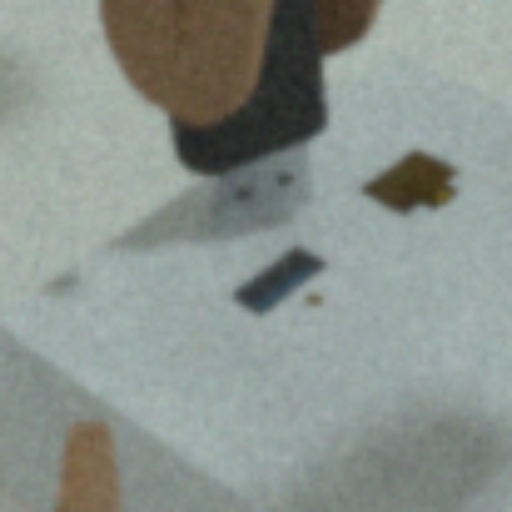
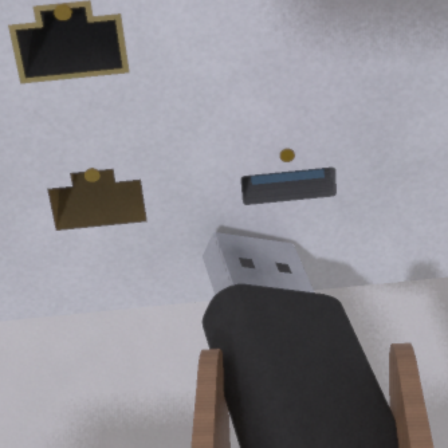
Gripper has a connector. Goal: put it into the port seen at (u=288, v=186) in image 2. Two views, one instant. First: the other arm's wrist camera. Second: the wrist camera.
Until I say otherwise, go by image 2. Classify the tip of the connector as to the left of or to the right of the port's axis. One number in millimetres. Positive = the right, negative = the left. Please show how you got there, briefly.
Tip at (247, 249), port at (288, 186)
Gap along the axis ≈ 2.3 mm
Pushed straight in, it lands at (246, 237)
Its miss has a component of 49.9 px to the left
Scale that way ≈ 7.49 px/mm
Offset = 49.9 / 7.49 = 6.7 mm
=> -6.7
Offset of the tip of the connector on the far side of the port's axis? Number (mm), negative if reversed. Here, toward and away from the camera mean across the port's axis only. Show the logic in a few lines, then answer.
Image 2: tip at (247, 249), port at (288, 186)
Image 1: tip at (261, 208), port at (279, 279)
Let g be the gap along the axis, d the offset away from image 2's camera, and s the offset to the right in image 2
s ≈ -6.7 mm
In image 2 it looks 7.3 mm out along the axis: 0.64 g + 0.77 d + 0.03 s = 7.3
In image 1 it looks -2.5 mm across the axis (right is positive): -0.81 d - 0.58 s = -2.5
Solving: g = 2.2 mm, d = 7.9 mm
=> +7.9
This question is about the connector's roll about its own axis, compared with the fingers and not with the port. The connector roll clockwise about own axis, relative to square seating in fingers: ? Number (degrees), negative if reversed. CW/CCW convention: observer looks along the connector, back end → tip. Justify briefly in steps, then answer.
Across its tip, its midline runs from (206, 243) to (287, 255)
Square in the fingers, that would run from (204, 259) to (290, 239)
So it's rolled about 26° clockwise
=> +26
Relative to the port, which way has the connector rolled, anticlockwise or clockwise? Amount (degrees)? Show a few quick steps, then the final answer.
Across its tip, its midline runs from (206, 243) to (287, 255)
Matched to the port, that would run from (204, 259) to (290, 239)
So it's rolled about 26° clockwise
=> clockwise, 26 deg
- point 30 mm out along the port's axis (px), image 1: (287, 65)
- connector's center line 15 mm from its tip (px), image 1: (248, 117)
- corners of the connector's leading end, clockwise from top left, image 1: (208, 213), (298, 179), (314, 203), (223, 238)
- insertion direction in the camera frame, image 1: [0.01, 0.87, 0.50]
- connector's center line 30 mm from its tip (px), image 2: (316, 428)
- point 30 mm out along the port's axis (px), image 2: (320, 361)
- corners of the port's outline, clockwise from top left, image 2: (240, 176), (335, 166), (336, 196), (242, 205)
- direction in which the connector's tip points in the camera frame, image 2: [-0.22, -0.51, 0.83]
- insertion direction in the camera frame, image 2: [-0.05, -0.53, 0.85]
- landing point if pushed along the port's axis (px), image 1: (260, 223)
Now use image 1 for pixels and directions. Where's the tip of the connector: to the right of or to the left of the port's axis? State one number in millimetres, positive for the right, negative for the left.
-2.4
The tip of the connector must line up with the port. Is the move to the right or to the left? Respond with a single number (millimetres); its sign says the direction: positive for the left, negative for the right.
-2.4
